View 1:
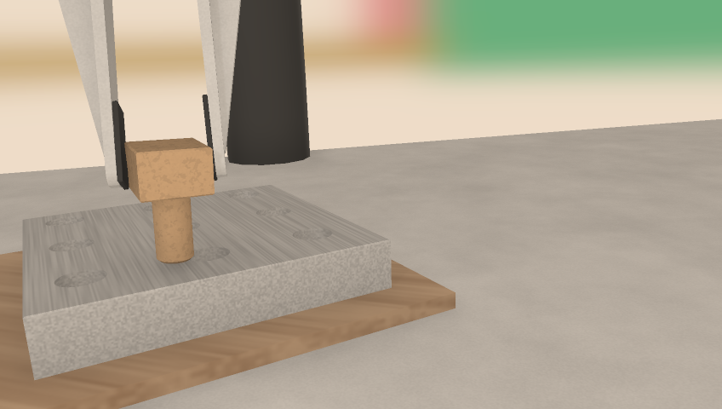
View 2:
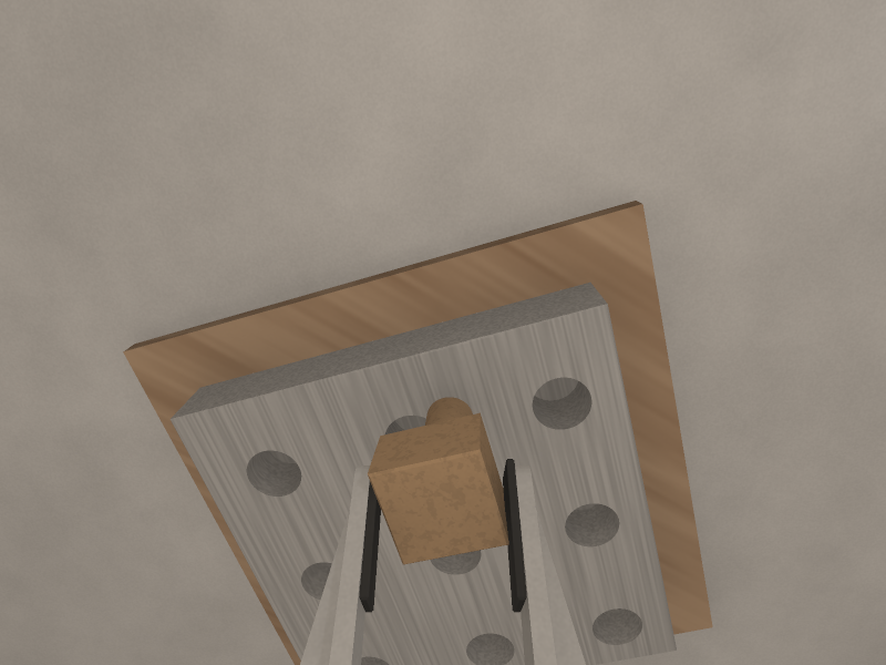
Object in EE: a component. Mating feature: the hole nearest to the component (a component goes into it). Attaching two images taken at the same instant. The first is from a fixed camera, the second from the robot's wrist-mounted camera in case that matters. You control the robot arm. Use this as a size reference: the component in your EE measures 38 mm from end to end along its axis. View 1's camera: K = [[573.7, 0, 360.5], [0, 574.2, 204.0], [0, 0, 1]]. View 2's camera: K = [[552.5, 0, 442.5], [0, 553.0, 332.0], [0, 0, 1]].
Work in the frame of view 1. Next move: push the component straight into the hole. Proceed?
Not yet. Swing the component's tail end 2° left, pivoting on its leading end. Shift the component 11 mm right and 8 mm away from the camera. Then push it straight in.
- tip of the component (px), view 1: (175, 258)
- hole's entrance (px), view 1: (207, 253)
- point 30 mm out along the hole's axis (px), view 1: (199, 169)
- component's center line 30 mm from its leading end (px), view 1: (168, 168)
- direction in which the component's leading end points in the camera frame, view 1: [-0.01, 0.96, 0.26]
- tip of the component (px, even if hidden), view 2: (450, 416)
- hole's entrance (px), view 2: (412, 440)
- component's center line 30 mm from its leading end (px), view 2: (442, 487)
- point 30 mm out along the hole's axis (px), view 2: (402, 516)
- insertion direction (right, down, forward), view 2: [0.03, -0.37, 0.93]
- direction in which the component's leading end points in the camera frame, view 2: [0.07, -0.34, 0.94]
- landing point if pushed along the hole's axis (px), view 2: (450, 411)
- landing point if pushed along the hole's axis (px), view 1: (176, 265)
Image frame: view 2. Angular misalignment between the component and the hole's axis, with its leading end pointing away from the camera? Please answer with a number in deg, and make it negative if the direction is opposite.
1
